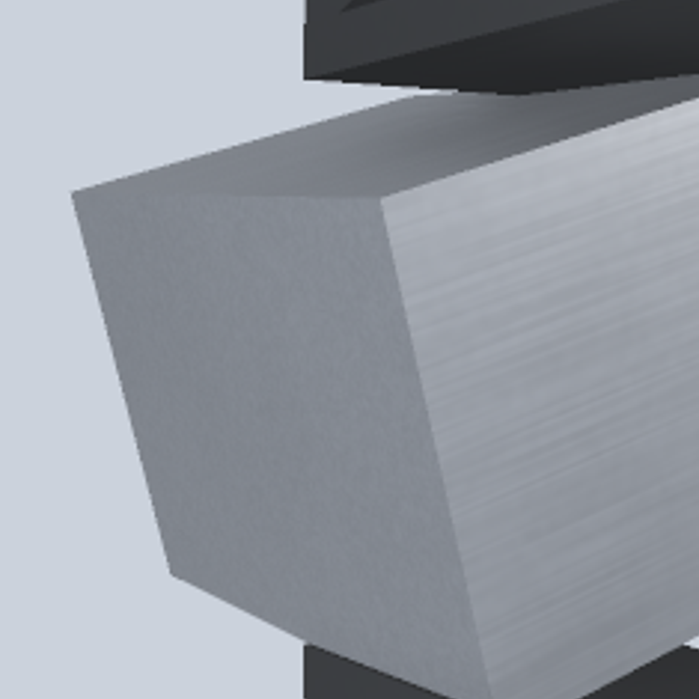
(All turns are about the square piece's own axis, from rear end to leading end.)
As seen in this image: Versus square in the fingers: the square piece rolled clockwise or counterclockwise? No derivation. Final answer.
counterclockwise
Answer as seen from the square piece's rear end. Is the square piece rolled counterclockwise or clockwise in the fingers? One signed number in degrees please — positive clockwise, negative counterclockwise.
-16.8
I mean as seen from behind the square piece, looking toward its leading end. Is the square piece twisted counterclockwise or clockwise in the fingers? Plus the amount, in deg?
counterclockwise, 16.8 degrees
